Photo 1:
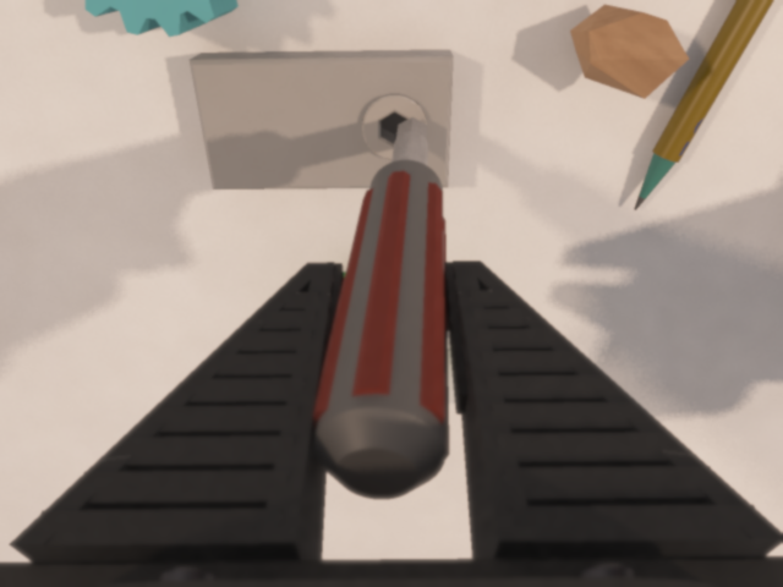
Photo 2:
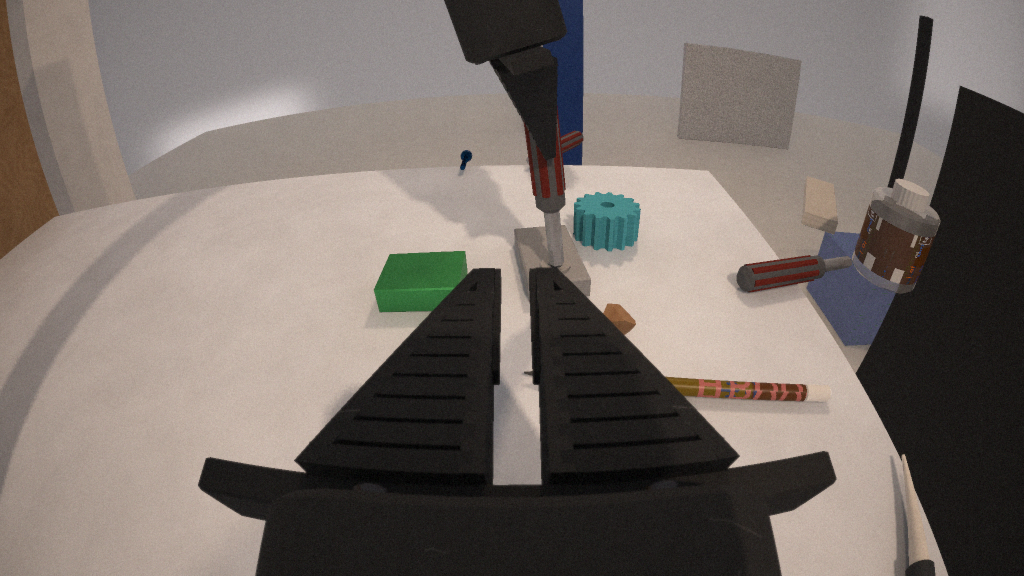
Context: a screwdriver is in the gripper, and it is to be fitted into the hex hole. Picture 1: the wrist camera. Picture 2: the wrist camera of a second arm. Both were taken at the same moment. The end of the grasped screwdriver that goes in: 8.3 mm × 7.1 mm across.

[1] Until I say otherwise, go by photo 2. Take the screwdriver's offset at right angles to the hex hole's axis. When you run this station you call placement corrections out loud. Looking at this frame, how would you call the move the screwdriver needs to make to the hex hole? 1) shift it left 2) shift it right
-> 1

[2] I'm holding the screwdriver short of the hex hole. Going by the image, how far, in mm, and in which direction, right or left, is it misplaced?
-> 0.8 mm, right

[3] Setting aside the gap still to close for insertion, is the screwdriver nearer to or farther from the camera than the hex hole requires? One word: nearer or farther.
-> nearer

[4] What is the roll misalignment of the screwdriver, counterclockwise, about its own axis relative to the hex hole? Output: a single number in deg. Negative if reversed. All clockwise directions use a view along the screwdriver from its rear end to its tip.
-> 0

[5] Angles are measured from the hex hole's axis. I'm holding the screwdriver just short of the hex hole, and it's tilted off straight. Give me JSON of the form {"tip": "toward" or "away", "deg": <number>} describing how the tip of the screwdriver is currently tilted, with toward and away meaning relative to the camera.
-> {"tip": "toward", "deg": 3}

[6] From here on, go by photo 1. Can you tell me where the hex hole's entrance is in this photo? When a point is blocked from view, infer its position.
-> [394, 128]

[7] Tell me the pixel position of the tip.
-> [412, 132]

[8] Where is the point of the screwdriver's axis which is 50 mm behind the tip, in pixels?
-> [402, 232]

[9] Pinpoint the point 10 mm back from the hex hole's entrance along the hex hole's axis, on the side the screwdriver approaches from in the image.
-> [394, 140]

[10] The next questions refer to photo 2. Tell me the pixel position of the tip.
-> [556, 263]

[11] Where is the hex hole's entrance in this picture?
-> [555, 263]

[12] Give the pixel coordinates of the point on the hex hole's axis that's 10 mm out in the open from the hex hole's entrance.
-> [555, 247]

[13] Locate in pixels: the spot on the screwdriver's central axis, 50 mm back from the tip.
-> [547, 176]

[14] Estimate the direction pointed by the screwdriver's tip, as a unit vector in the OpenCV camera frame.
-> [0.13, 0.84, 0.52]

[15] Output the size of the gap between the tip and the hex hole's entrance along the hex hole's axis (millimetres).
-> 2.6 mm

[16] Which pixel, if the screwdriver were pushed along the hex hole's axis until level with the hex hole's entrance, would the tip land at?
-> [556, 267]

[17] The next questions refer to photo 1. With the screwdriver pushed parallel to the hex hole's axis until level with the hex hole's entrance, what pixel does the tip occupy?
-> [412, 129]
